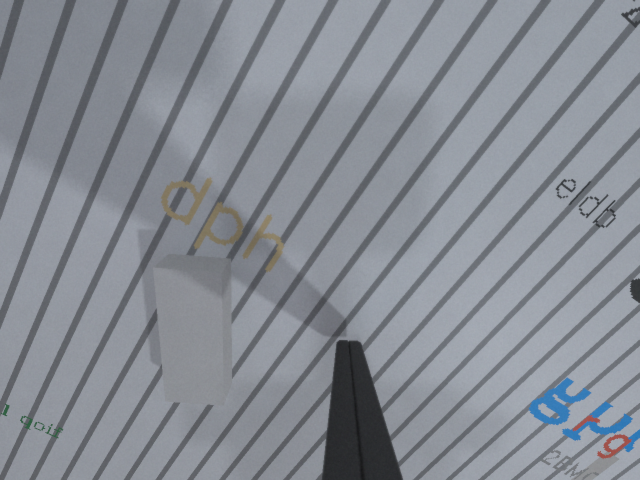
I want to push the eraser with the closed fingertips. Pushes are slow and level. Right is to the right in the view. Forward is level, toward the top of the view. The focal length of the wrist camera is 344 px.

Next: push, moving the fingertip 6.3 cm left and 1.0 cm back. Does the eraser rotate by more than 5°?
Yes.
